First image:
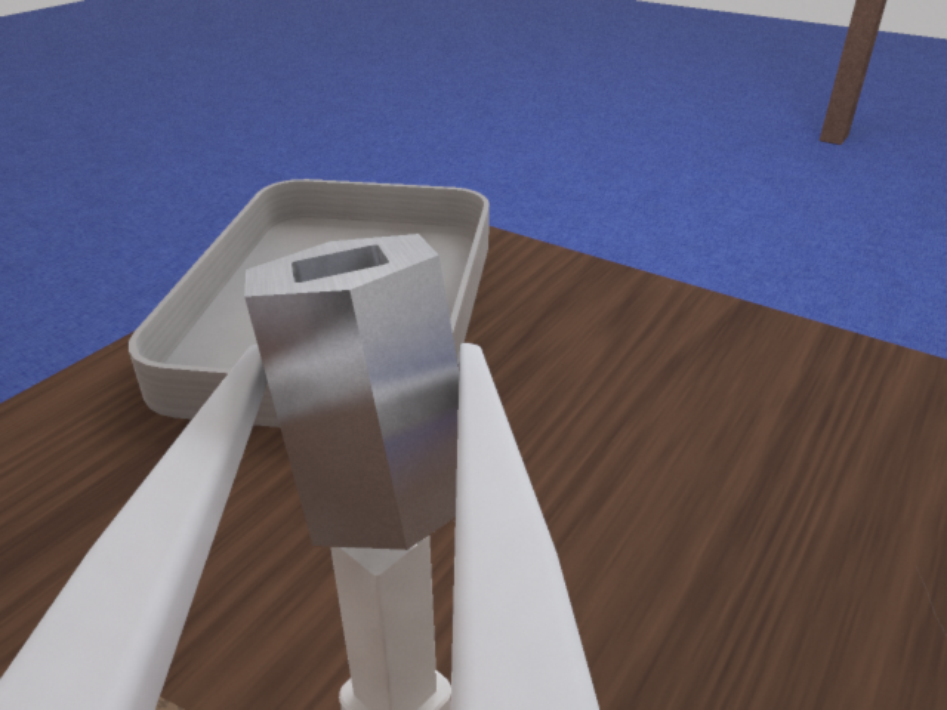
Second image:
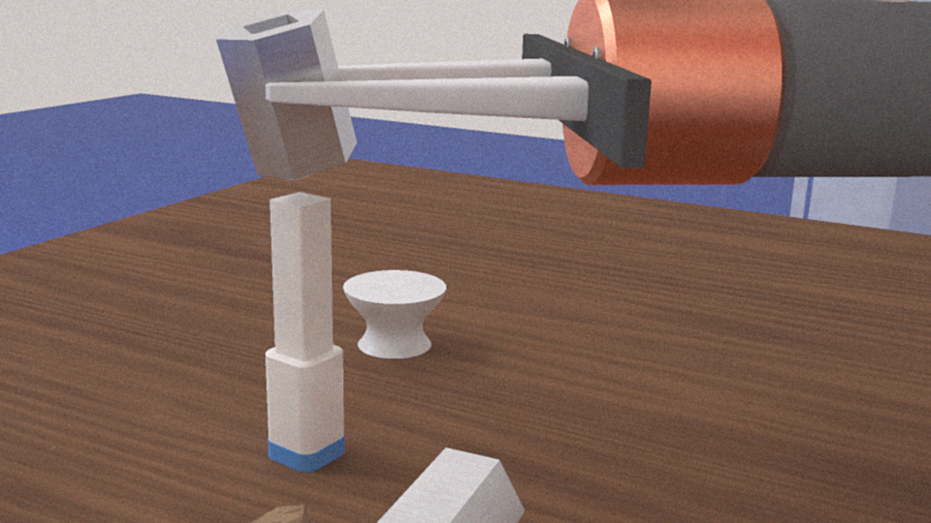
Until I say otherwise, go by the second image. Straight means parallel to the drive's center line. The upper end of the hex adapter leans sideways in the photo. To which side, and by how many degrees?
Left, 13°

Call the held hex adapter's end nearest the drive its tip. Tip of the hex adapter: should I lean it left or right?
Left.

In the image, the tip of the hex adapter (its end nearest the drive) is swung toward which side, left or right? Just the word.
right

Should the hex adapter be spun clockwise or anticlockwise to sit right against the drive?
anticlockwise

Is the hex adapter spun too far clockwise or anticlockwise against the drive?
clockwise

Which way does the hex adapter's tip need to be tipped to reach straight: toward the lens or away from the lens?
Toward the lens, by 8°.

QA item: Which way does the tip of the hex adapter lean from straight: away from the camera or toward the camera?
The tip leans 8° away from the camera.

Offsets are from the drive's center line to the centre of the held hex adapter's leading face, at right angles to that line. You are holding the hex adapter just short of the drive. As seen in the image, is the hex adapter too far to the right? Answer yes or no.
Yes

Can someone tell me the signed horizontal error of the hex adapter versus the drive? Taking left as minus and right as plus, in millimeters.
+2.4 mm

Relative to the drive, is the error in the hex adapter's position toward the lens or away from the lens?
Away from the lens
